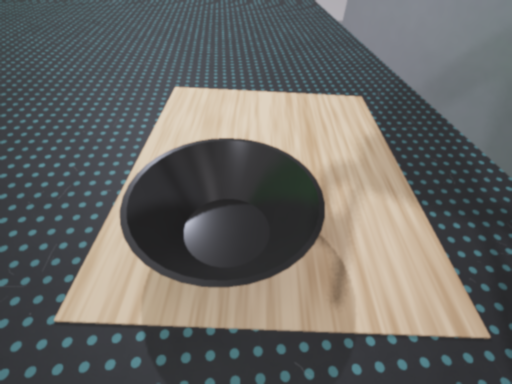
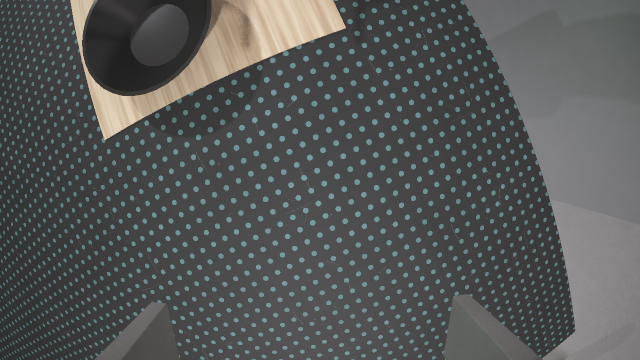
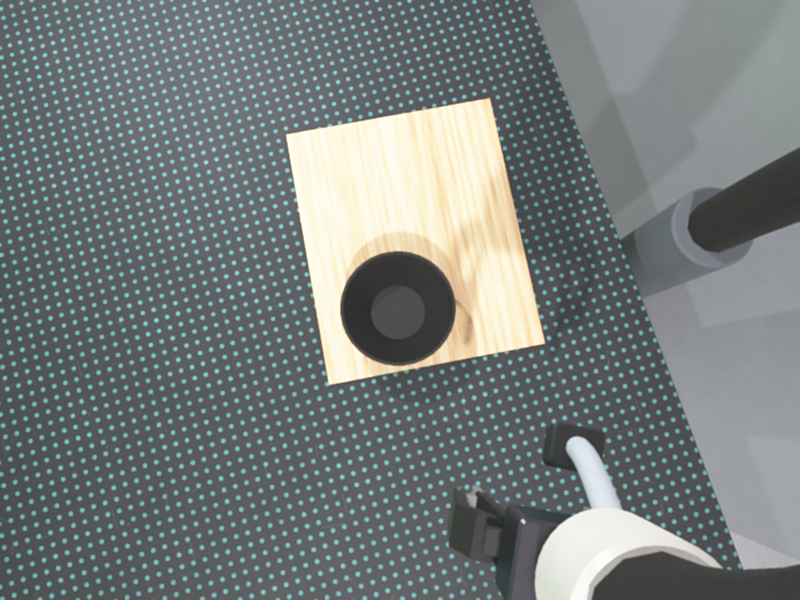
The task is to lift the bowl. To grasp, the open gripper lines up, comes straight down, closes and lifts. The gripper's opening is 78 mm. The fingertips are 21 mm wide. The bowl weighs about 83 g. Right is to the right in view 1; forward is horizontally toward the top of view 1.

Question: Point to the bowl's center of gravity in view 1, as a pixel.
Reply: (226, 217)
